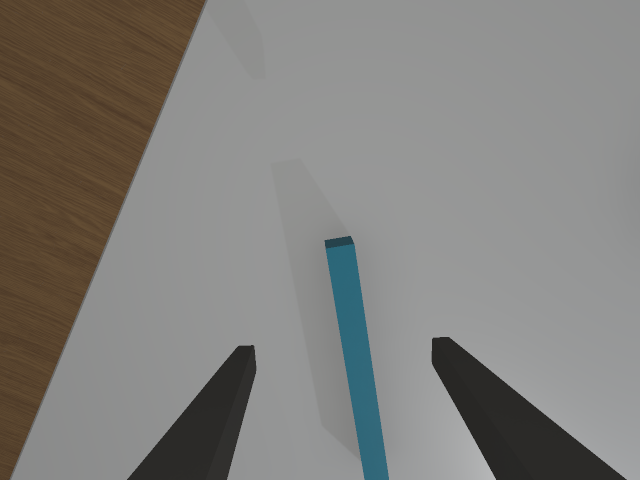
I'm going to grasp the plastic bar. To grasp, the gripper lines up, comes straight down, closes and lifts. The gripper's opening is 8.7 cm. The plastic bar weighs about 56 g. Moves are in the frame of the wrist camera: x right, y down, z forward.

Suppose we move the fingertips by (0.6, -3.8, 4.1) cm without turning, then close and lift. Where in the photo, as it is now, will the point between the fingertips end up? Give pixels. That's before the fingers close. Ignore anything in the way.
(349, 268)

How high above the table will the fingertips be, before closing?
1.0 cm

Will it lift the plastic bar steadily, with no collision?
Yes.

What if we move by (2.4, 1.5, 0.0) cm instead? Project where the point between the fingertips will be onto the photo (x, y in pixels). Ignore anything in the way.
(391, 383)

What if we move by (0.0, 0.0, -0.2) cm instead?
(343, 354)

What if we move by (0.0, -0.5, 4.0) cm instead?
(339, 323)
